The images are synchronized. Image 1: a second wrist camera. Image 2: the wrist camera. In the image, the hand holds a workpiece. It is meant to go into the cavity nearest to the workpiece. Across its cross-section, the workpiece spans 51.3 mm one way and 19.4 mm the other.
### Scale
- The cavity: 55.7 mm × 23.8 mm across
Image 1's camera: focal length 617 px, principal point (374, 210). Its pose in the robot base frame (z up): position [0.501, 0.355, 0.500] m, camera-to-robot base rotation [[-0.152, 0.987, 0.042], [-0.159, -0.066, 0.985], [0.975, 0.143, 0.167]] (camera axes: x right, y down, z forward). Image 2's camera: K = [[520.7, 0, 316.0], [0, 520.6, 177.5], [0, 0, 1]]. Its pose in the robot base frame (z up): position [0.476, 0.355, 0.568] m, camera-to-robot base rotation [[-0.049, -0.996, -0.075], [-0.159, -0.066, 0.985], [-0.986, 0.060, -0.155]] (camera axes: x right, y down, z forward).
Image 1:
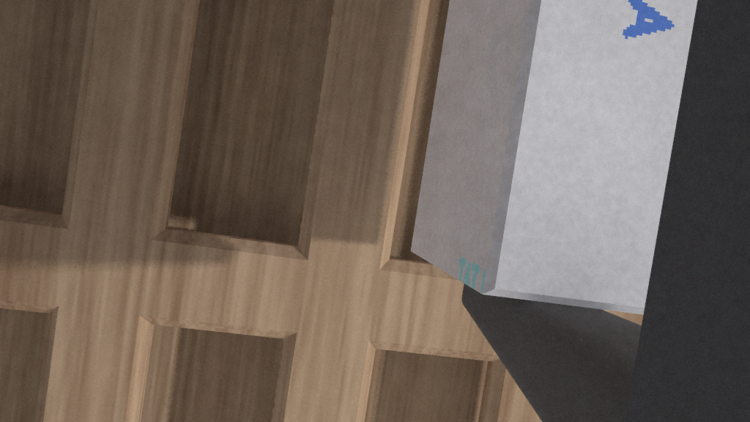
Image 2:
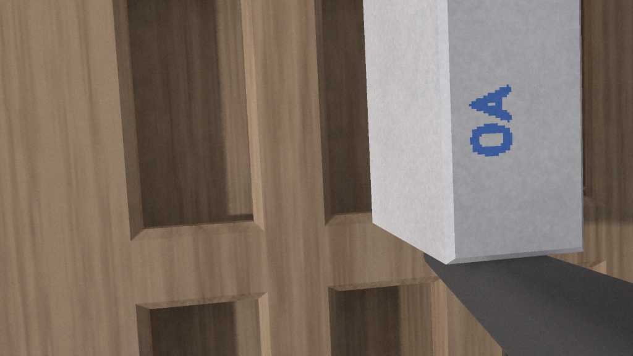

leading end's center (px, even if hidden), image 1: (490, 104)
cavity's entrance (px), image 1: (475, 123)
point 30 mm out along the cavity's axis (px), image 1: (544, 107)
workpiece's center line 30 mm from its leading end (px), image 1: (578, 77)
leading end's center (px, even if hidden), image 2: (414, 88)
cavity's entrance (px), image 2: (380, 88)
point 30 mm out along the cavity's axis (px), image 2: (431, 69)
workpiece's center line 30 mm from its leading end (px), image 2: (488, 65)
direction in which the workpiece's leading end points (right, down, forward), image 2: [-0.16, -0.07, 0.99]
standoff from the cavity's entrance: 14 mm
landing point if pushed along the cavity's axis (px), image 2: (391, 94)
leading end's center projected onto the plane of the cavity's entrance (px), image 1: (464, 112)

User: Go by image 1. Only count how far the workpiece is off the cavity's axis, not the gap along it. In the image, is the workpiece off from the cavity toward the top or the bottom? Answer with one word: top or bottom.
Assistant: top

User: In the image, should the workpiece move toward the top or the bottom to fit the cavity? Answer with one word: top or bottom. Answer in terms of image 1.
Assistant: bottom

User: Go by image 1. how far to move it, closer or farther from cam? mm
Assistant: farther, 2 mm

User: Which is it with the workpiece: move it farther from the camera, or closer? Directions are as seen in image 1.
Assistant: Move it farther from the camera, 2 mm.
